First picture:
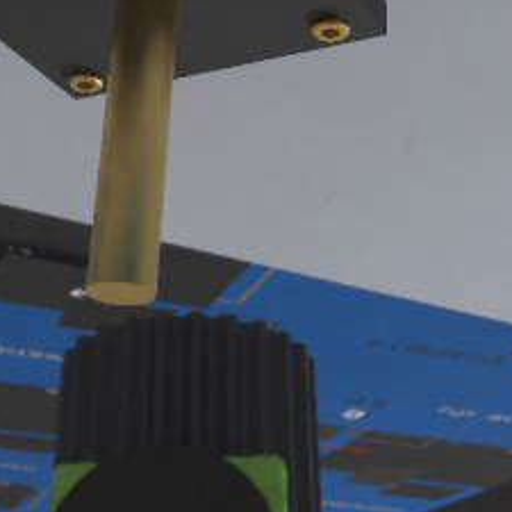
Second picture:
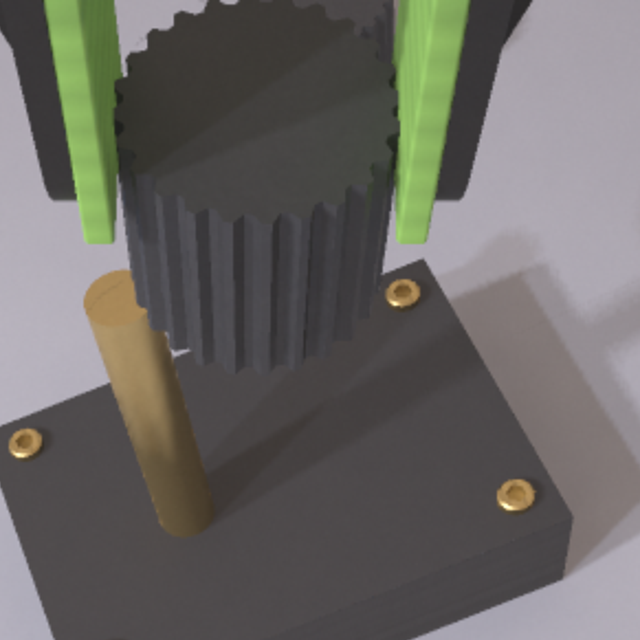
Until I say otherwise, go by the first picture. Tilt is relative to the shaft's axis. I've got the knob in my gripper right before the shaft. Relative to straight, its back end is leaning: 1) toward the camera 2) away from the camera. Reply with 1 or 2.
1

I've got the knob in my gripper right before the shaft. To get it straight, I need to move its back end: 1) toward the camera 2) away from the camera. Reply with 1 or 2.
2

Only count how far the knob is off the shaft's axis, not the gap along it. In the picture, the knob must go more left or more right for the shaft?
More left

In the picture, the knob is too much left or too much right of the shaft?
Too much right

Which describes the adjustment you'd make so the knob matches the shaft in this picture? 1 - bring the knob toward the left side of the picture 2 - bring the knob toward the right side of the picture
1

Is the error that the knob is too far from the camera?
No

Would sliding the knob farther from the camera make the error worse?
No

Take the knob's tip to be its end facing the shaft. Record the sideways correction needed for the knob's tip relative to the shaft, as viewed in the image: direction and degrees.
Right, 2.4°
